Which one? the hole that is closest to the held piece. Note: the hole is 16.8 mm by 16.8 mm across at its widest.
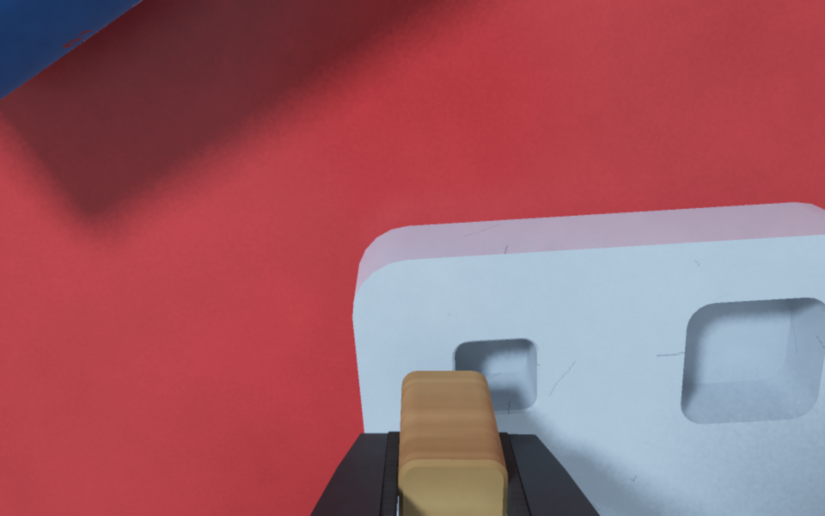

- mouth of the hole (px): [496, 377]
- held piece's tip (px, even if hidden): [444, 408]
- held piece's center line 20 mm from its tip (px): [448, 461]
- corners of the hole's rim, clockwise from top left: [454, 344], [537, 339], [537, 410], [457, 414]
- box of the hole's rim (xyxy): [454, 339, 537, 414]
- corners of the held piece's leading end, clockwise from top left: [405, 372], [484, 373], [482, 444], [405, 443]
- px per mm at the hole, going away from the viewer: 4.2
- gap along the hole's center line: 10.0 mm
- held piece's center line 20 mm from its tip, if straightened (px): [449, 474]
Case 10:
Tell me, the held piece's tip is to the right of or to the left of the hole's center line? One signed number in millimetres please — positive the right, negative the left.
-11.2
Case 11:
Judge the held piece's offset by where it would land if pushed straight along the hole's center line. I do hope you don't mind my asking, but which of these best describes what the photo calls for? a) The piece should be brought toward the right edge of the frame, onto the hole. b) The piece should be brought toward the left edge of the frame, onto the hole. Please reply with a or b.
a
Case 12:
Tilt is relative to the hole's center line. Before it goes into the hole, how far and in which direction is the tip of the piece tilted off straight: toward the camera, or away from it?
8° away from the camera
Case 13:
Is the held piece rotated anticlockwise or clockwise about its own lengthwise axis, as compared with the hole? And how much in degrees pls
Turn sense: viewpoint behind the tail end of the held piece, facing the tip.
4 deg clockwise
